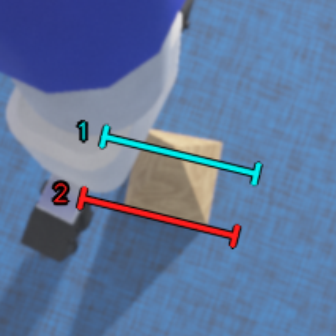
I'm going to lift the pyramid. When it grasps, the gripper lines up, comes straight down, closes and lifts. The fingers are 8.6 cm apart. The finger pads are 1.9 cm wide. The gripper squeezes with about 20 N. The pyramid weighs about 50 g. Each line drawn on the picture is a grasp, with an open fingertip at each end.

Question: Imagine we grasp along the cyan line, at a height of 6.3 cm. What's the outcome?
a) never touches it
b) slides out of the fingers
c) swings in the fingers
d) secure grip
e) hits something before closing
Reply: d
